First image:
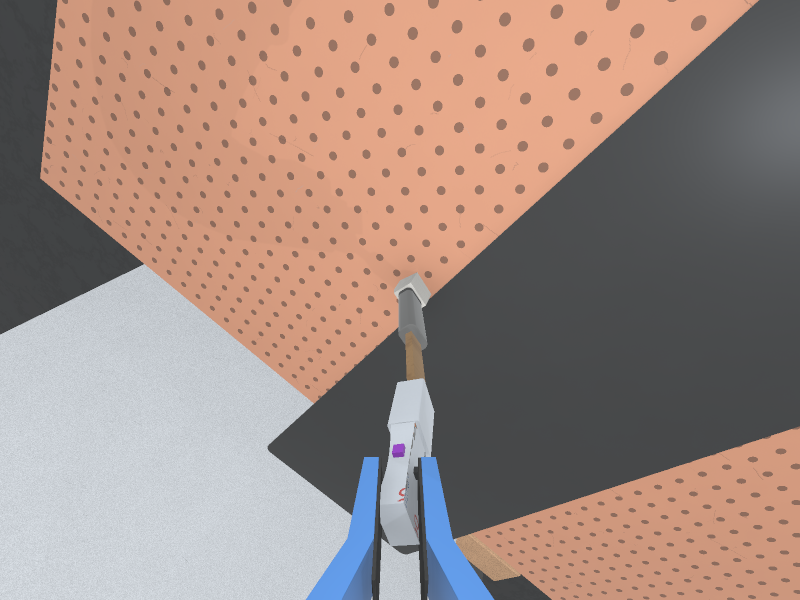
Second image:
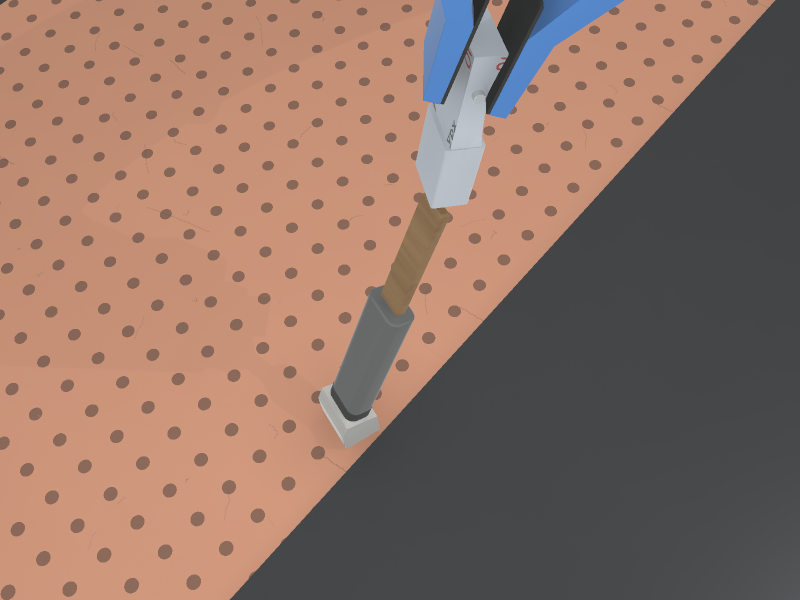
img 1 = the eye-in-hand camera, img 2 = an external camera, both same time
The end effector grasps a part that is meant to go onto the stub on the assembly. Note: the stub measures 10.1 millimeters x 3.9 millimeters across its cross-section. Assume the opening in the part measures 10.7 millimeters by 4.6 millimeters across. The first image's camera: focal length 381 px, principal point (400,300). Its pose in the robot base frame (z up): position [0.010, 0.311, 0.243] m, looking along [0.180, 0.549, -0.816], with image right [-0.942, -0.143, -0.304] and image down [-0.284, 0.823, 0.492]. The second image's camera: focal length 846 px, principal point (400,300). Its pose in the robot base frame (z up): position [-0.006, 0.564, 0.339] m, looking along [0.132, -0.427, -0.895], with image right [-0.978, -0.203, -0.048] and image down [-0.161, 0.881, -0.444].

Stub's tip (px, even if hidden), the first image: (417,390)
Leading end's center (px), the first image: (415,397)
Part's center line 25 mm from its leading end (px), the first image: (409,443)
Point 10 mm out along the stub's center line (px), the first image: (418,404)
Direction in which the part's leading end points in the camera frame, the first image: [0.13, -0.41, 0.90]
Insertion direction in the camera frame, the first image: [0.00, -0.33, 0.94]
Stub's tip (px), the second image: (436,203)
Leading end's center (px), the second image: (441,183)
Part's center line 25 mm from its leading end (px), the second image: (457,122)
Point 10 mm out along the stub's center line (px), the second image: (447,179)
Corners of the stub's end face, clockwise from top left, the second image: (423,192), (432,190), (450,213), (440,216)
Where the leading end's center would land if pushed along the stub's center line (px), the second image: (434,199)
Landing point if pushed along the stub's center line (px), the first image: (415,388)

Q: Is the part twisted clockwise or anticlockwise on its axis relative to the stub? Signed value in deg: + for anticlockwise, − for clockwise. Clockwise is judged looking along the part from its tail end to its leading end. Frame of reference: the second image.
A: -17

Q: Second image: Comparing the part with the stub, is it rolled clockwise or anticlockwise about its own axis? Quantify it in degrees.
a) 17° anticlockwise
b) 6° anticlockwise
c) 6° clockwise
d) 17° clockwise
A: d

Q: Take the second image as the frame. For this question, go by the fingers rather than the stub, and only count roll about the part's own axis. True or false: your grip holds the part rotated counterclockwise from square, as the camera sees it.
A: True

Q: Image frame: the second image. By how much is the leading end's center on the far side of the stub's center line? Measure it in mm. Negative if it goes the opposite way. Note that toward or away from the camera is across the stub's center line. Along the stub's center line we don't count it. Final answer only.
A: 1.0

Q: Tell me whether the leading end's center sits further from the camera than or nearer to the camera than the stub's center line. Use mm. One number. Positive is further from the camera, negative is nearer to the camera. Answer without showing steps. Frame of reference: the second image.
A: 1.0

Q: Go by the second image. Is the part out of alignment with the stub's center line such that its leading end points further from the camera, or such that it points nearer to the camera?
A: Further

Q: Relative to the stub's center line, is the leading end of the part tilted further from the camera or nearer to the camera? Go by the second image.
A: Further

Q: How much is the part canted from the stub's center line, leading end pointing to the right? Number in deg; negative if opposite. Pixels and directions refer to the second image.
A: 6

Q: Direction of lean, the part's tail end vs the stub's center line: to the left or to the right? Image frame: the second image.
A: Left
